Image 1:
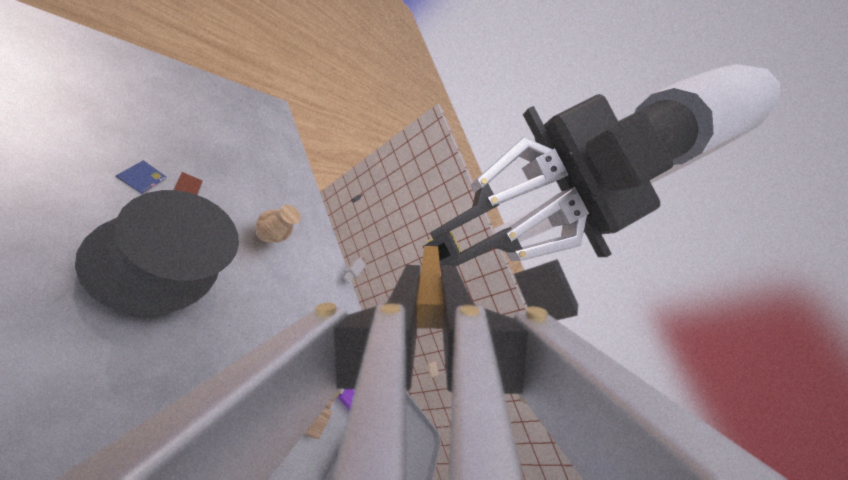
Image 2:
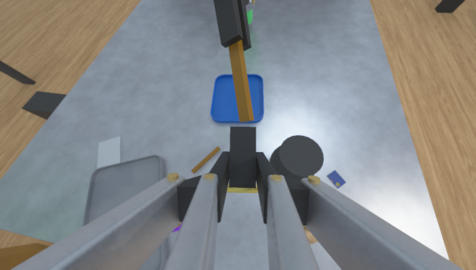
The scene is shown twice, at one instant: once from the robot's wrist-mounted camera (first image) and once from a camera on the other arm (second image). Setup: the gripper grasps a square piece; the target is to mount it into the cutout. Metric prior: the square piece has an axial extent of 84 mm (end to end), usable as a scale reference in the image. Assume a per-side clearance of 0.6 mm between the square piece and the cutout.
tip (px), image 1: [430, 252]
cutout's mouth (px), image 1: [440, 252]
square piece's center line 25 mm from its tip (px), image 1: [430, 264]
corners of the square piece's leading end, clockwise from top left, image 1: [424, 246], [437, 246], [437, 259], [424, 259]
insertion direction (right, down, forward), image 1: [0.12, -0.06, 0.99]
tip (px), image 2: [246, 121]
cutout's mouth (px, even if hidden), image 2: [243, 128]
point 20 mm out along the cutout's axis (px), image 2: [243, 100]
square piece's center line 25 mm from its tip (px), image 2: [242, 88]
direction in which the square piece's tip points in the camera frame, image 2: [0.15, 0.99, -0.05]
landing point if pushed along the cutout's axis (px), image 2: [246, 128]
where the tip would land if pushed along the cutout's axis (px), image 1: [431, 251]

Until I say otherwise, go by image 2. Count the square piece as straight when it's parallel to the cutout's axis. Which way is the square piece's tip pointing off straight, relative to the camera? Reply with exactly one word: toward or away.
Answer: away

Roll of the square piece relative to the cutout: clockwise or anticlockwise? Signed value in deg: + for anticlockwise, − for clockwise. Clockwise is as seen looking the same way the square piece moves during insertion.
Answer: -29

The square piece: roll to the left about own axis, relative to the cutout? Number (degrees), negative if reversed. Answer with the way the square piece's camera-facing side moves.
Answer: 29

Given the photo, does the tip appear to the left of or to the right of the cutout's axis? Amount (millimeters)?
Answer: 2.7 mm right

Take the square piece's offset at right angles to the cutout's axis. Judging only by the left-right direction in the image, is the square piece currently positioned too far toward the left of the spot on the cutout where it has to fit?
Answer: No

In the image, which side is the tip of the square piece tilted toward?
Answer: Right

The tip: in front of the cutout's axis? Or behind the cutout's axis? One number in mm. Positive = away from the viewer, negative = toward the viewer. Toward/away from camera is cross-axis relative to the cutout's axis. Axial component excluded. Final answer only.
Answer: 4.9

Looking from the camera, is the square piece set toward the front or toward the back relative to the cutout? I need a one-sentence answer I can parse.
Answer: It is set toward the back.

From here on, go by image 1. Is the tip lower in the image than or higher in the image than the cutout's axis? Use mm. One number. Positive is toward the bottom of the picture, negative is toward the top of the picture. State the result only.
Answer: -0.2
